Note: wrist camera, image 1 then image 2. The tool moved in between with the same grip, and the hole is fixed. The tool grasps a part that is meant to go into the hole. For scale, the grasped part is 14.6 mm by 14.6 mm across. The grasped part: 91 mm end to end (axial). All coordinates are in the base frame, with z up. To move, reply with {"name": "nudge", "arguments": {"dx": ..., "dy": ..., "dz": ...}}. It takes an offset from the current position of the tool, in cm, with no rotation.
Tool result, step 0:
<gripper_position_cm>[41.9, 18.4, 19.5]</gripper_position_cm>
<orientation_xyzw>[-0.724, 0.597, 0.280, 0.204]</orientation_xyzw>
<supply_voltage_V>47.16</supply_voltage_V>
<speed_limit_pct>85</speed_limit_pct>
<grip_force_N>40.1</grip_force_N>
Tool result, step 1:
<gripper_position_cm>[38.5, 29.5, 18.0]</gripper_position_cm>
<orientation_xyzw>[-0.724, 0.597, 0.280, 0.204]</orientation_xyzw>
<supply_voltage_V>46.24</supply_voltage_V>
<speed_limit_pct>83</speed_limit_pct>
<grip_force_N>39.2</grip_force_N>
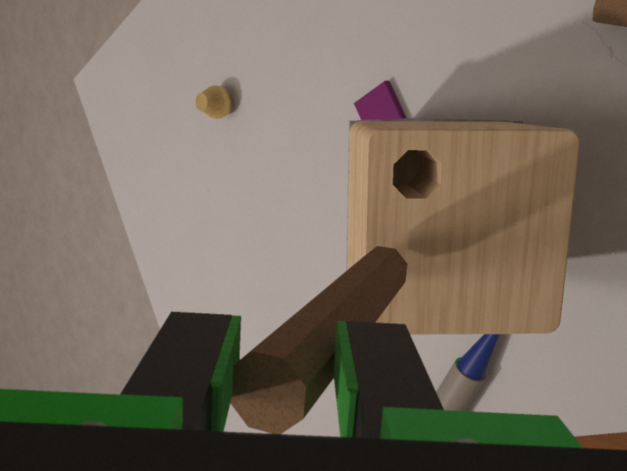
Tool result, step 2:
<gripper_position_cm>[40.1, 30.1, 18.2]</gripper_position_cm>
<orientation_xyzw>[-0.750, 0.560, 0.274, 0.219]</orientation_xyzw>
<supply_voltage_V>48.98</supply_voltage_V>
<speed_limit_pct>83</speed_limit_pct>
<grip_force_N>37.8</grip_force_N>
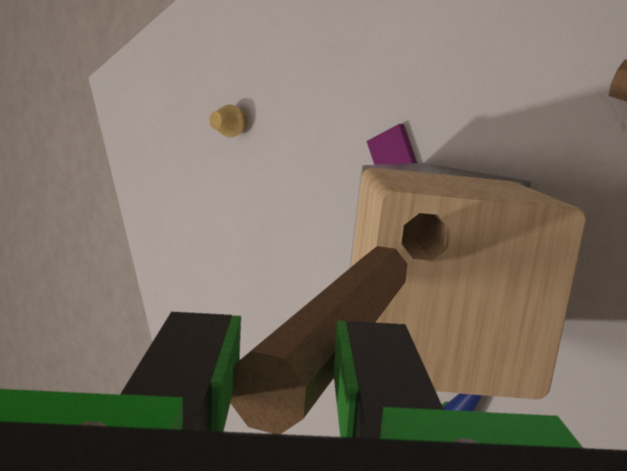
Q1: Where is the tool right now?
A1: [40.1, 30.1, 18.2]
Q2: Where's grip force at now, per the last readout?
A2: 37.8 N
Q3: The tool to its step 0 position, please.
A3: {"name": "nudge", "arguments": {"dx": 1.8, "dy": -11.7, "dz": 1.3}}
